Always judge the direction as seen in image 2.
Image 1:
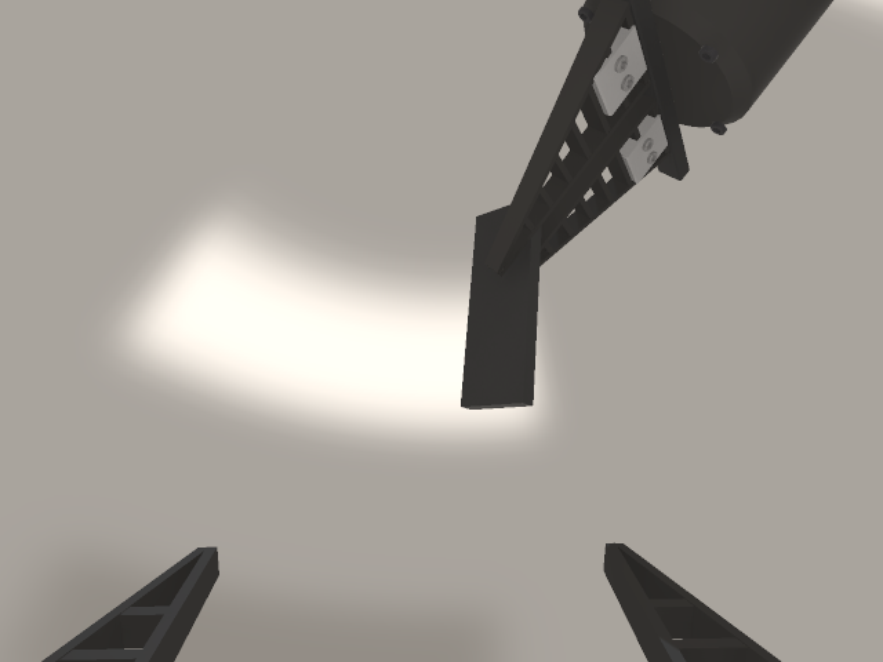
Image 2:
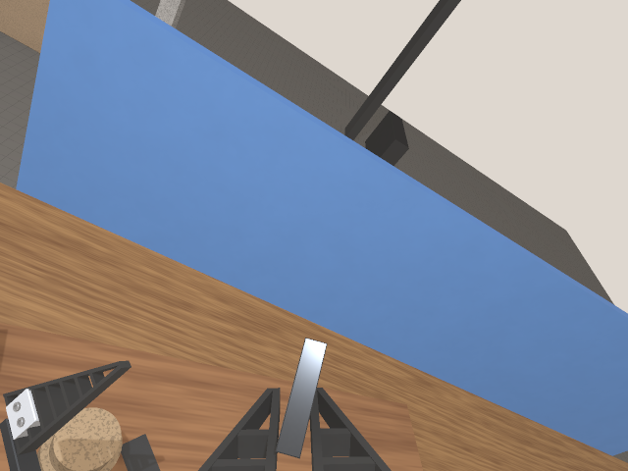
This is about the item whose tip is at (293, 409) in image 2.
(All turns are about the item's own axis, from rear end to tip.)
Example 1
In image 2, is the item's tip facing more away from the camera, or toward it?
away
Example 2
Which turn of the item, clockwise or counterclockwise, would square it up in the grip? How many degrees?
15° counterclockwise
